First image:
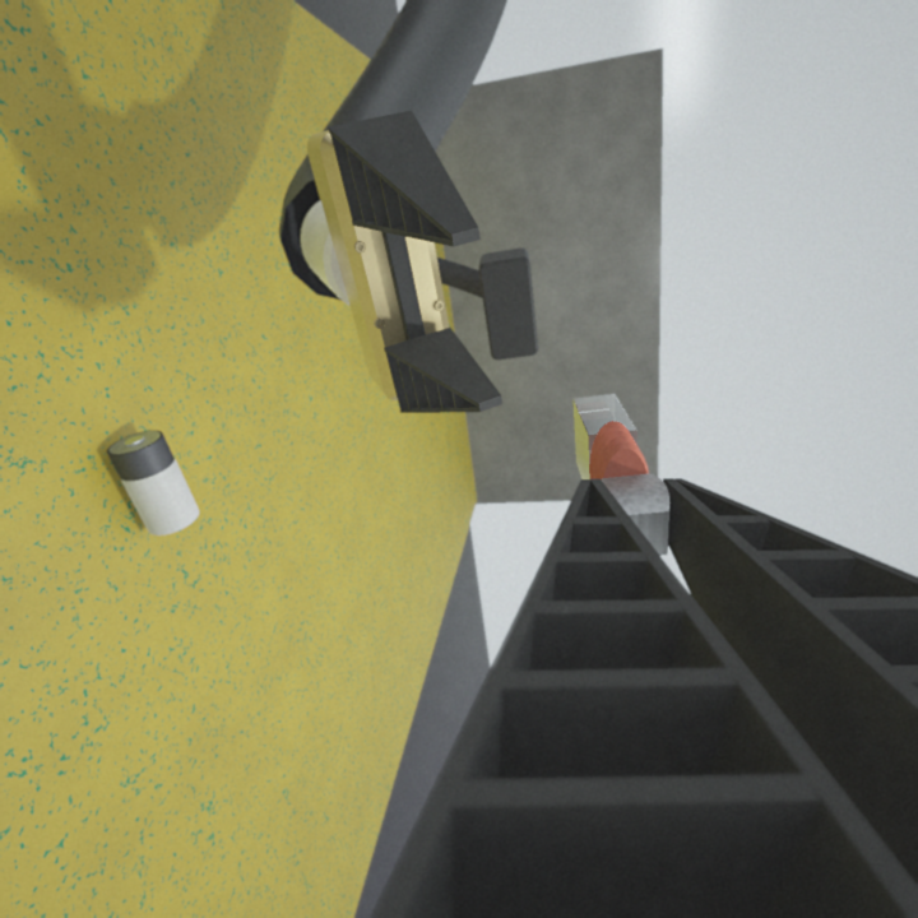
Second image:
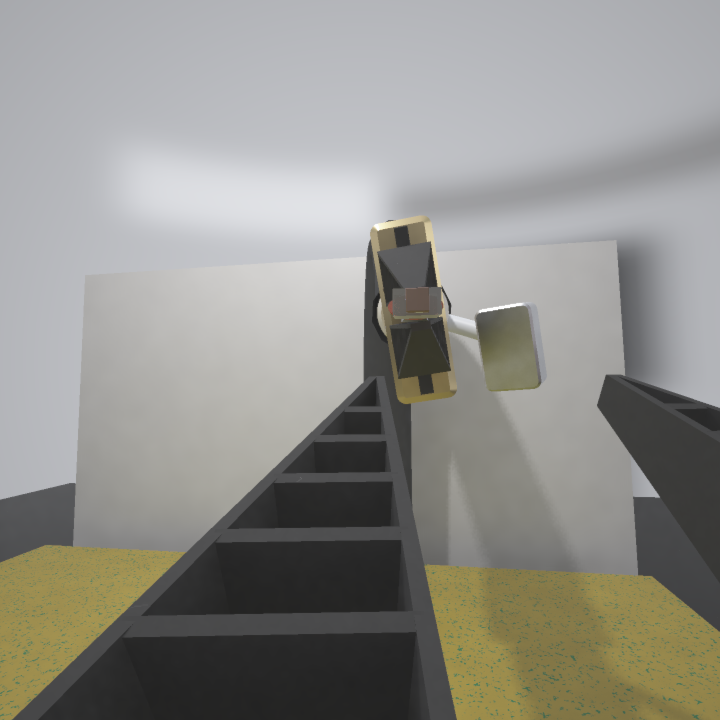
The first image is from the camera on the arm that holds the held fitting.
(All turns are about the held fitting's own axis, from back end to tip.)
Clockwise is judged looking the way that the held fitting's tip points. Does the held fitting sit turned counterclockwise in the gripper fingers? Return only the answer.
yes
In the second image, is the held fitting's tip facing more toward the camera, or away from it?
toward
